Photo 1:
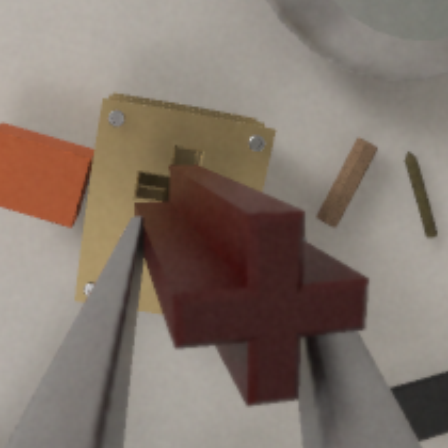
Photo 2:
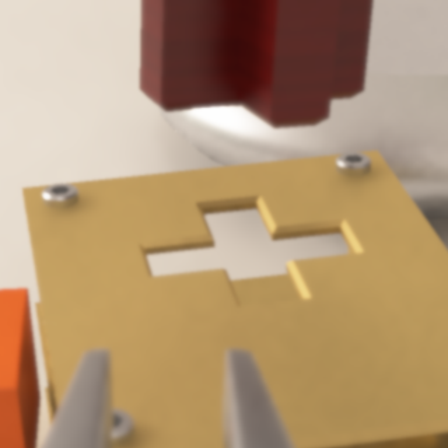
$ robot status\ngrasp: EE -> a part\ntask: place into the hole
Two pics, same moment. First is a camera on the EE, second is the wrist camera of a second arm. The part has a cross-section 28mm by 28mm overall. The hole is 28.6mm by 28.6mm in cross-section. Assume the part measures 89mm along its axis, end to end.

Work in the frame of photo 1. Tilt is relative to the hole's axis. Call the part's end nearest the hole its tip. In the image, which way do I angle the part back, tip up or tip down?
Tip up
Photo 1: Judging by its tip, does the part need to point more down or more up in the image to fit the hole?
up
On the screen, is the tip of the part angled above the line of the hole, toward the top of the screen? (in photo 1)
No
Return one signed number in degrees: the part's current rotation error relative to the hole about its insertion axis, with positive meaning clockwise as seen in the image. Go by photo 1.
-11
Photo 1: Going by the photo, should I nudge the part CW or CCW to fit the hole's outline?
Nudge it 11° CW.
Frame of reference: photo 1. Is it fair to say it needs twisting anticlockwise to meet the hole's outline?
No
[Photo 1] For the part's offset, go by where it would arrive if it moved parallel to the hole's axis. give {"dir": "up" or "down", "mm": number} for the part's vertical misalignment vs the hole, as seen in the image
{"dir": "down", "mm": 1.1}
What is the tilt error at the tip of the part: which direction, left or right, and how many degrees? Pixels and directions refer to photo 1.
Left, 6°
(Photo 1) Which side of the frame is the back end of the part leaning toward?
Right
